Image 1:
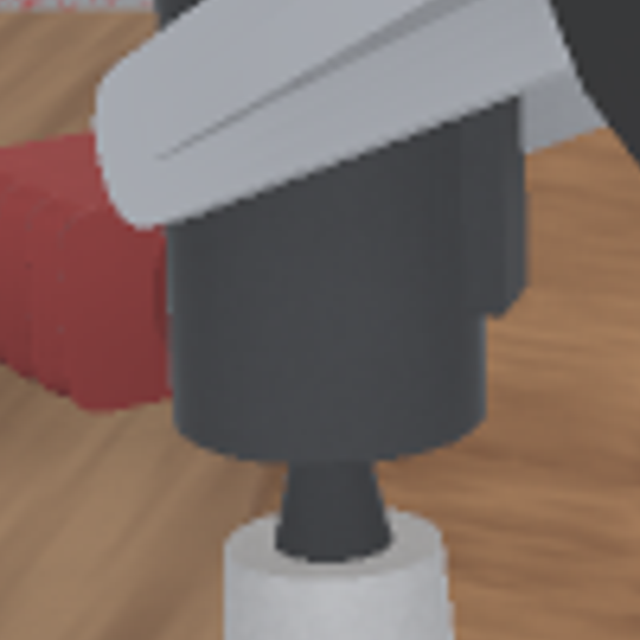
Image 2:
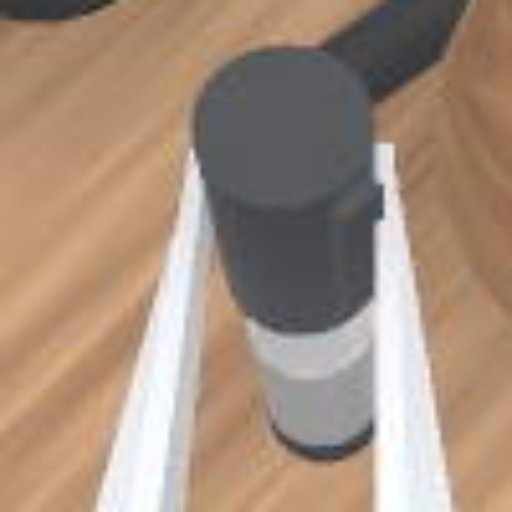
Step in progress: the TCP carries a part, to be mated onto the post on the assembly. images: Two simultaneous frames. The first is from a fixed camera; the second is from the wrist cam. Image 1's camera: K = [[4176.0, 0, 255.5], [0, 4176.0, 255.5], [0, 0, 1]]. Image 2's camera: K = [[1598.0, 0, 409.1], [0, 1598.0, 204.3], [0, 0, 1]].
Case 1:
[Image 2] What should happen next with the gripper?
It's lined up and straight, so guide it straight on.
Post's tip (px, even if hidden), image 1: [329, 438]
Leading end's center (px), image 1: [329, 418]
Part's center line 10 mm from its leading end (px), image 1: [324, 257]
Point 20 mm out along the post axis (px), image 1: [315, 114]
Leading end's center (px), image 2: [301, 265]
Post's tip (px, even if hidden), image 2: [302, 267]
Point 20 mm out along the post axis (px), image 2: [291, 199]
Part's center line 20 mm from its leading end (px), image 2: [292, 195]
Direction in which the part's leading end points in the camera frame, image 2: [-0.01, 0.42, 0.91]
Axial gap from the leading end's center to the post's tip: 1.4 mm
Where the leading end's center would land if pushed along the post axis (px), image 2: [302, 269]
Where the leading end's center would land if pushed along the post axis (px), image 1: [330, 439]
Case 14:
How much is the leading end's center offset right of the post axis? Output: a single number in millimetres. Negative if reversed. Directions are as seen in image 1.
0.1
